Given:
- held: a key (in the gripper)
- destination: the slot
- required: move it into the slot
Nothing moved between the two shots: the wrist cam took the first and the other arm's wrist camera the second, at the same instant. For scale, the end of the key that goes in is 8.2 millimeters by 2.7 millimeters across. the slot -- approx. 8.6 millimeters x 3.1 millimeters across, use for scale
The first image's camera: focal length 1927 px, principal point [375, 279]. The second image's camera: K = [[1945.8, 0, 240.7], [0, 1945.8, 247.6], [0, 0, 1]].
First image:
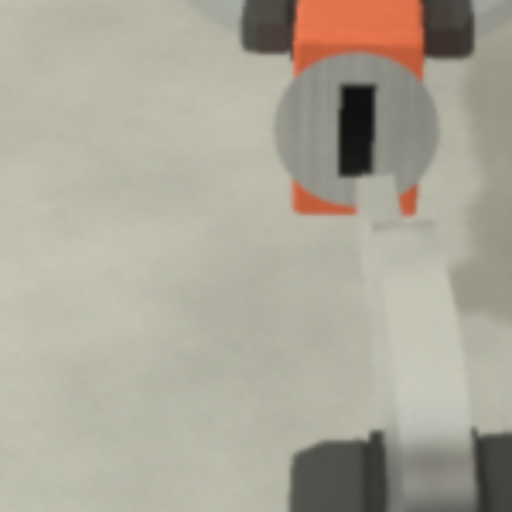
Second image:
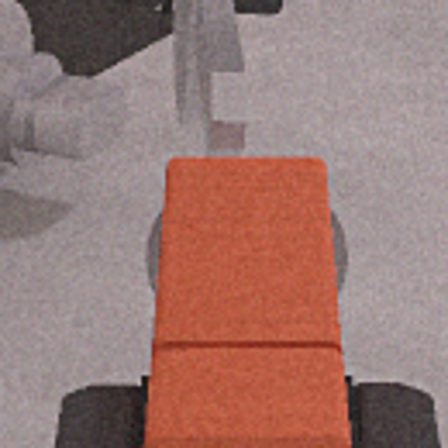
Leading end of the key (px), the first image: [374, 208]
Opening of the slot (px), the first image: [356, 130]
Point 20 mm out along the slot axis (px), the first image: [355, 232]
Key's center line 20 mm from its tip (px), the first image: [395, 332]
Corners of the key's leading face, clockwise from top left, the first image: [356, 195], [391, 192], [392, 221], [357, 224]
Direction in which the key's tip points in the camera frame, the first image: [-0.07, -0.45, 0.89]
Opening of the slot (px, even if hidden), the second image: [246, 259]
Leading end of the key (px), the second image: [227, 135]
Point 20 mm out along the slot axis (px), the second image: [246, 140]
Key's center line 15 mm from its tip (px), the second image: [216, 61]
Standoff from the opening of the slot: 18.2 mm
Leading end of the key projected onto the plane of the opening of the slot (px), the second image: [225, 244]
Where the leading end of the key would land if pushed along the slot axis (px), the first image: [374, 118]
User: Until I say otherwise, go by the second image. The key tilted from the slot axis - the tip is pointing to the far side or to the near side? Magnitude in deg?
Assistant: 0 deg
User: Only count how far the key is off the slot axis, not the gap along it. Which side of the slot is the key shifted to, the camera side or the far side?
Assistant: The camera side, 1.2 mm.
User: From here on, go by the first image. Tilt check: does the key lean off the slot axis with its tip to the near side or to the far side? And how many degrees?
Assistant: 0 deg
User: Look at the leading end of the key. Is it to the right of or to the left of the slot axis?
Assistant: Right
